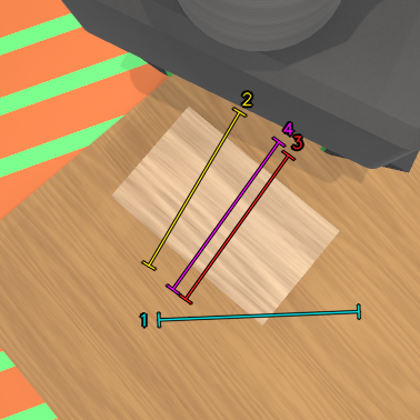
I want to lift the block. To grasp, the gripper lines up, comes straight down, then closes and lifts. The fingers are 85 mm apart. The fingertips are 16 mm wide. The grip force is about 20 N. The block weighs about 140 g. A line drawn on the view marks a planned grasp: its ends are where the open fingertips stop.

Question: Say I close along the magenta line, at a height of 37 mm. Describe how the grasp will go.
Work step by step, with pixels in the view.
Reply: Open fingertips: (172, 289) and (278, 141)
Way in: clear.
The fingers overlap it by 20 mm from their tips.
Width at the pads: 51 mm
Once gripped, the pads press on it about 5° from head-on.
Weight: about 140 g
Center of mass: (227, 216), 1 mm horizontally from the middle of where it's gripped
The pads can hold that.
Answer: It's held firmly, and lifts cleanly.
